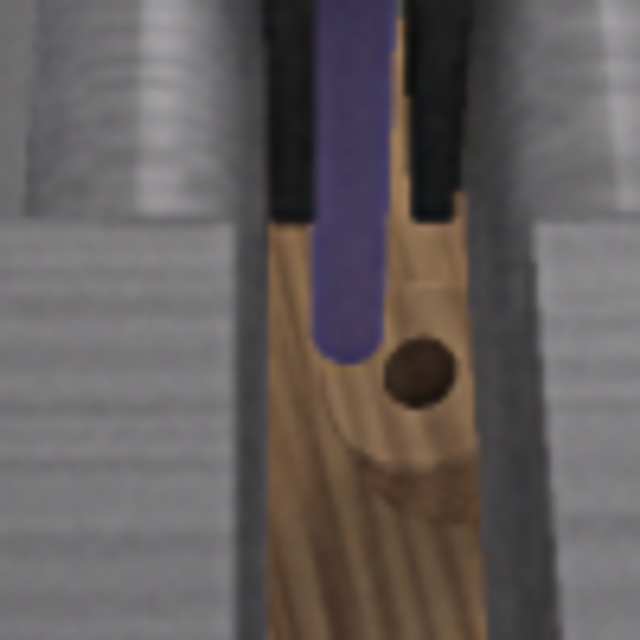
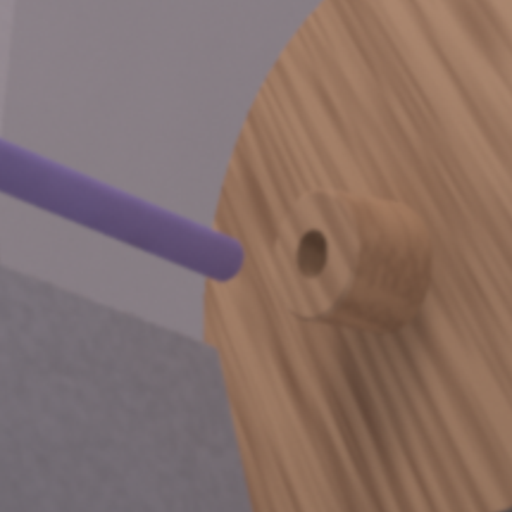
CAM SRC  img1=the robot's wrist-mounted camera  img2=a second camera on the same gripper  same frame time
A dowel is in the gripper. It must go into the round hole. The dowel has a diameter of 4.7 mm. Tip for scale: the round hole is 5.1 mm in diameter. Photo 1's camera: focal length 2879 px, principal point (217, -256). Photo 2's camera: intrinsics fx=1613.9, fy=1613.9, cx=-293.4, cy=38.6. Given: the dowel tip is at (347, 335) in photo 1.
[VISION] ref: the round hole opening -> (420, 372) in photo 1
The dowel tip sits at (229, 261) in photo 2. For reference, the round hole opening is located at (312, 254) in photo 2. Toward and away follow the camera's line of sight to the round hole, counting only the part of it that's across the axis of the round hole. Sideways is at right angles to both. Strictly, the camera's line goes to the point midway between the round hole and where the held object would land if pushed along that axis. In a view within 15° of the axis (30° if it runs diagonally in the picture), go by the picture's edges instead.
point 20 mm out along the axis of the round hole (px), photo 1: (336, 232)
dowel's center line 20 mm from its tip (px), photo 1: (350, 177)
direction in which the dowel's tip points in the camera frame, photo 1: [0.03, 0.62, 0.78]
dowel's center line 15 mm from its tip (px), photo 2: (123, 216)
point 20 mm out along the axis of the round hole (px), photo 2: (137, 222)
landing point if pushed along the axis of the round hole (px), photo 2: (298, 273)
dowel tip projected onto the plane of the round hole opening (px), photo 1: (381, 389)

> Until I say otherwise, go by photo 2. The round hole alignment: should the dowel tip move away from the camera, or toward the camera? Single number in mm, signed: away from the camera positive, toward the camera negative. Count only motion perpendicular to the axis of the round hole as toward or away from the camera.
-1.7

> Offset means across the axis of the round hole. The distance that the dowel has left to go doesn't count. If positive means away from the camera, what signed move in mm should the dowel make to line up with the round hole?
-1.7 mm

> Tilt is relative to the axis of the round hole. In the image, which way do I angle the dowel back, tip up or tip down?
Tip up

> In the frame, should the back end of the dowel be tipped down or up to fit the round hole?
down

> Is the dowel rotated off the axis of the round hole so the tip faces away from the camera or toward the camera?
away
